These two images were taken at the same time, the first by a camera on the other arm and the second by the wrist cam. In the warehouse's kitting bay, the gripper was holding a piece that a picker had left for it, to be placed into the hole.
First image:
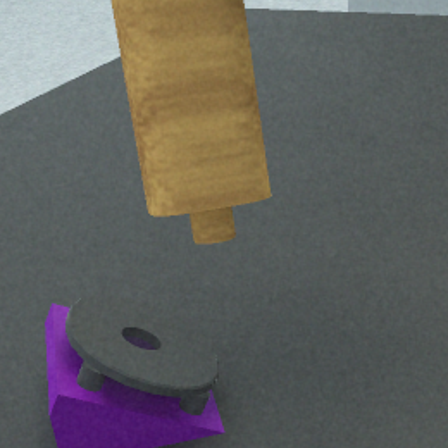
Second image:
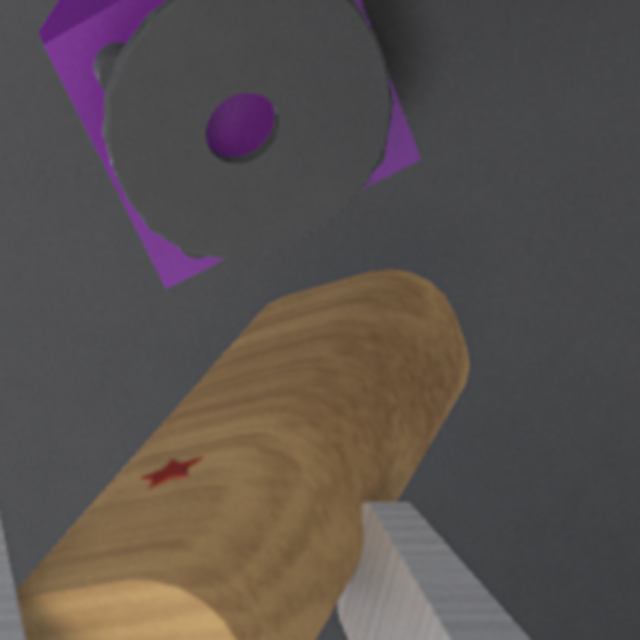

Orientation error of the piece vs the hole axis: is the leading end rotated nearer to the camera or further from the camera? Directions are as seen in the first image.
nearer
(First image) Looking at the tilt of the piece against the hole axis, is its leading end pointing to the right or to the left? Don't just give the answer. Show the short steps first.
Leading end at [215, 239]
30 mm back along its center line: [187, 67]
If it were straight, that would be at [281, 83]
The difference has a component of 93.4 px to the left
At about 5.97 px/mm, that's 93.4 / 5.97 = 15.6 mm
Its tail end leans asin(15.6 / 30) = 31° that way, so its leading end points to the right
Final answer: right
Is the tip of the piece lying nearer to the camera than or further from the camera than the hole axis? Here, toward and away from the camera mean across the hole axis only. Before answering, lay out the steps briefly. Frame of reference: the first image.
The first image: leading end at [215, 239], hole at [141, 338]
The second image: leading end at [372, 332], hole at [242, 128]
Let g be the gap along the axis, d the offset away from the first image's camera, and s the offset to the right in the first image
s ≈ 5.7 mm
In the first image it looks 21.4 mm out along the axis: 0.9 g + 0.43 d - 0.01 s = 21.4
In the second image it looks 25.3 mm out along the axis: 0.42 g - 0.82 d + 0.39 s = 25.3
Solving: g = 30.0 mm, d = -12.8 mm
Final answer: nearer
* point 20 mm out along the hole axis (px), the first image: [176, 252]
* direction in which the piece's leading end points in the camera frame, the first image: [0.13, 0.95, 0.27]
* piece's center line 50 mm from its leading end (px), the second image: [202, 565]
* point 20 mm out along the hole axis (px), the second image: [286, 194]
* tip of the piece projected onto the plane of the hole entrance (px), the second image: [297, 218]
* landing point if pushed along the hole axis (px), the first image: [157, 376]
